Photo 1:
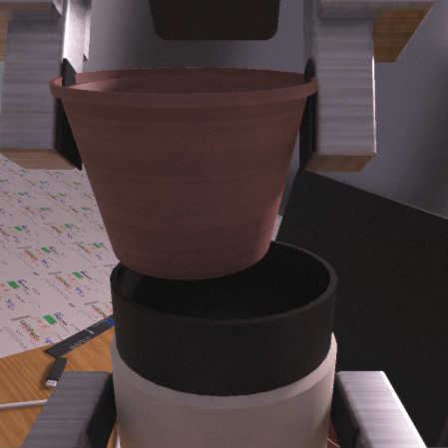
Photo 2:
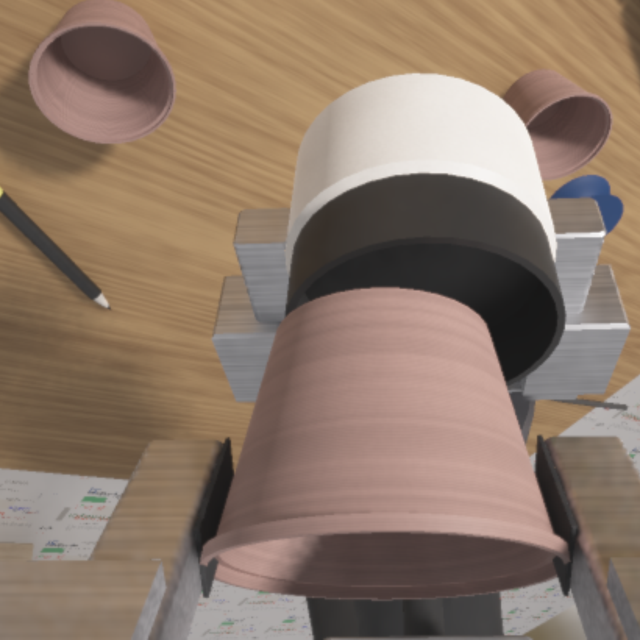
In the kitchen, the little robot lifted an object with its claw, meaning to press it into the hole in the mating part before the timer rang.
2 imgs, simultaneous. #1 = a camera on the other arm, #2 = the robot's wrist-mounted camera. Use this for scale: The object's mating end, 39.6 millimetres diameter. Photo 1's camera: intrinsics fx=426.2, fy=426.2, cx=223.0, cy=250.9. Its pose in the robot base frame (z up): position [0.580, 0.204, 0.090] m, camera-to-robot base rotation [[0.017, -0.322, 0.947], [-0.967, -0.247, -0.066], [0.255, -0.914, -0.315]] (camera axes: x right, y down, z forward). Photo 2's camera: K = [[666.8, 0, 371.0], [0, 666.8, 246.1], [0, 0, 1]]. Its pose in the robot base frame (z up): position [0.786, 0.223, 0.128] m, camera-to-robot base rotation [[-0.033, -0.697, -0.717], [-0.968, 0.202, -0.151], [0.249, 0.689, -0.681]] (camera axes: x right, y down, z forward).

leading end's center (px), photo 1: (192, 239)
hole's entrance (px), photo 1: (223, 269)
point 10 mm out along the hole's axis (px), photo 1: (223, 230)
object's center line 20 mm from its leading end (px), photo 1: (189, 163)
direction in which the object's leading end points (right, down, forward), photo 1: [0.00, 0.89, 0.46]
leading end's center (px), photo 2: (382, 344)
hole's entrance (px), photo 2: (423, 333)
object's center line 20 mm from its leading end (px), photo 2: (383, 450)
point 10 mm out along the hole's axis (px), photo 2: (426, 377)
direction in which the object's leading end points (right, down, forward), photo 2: [0.00, -0.81, 0.58]
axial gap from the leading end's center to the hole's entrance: 6.0 mm
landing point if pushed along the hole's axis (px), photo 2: (381, 318)
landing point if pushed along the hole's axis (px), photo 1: (192, 261)
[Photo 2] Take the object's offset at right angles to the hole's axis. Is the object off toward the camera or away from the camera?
toward the camera
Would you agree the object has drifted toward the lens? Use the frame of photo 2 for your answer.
Yes
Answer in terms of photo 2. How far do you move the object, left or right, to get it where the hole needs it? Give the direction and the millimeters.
8.0 mm right
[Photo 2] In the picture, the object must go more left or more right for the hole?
More right
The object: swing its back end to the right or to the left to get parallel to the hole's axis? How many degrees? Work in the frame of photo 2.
0°
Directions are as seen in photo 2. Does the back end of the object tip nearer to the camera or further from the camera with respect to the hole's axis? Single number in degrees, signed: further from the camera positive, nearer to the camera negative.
8
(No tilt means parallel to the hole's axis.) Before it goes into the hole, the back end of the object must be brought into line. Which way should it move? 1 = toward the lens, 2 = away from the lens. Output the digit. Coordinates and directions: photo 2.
1
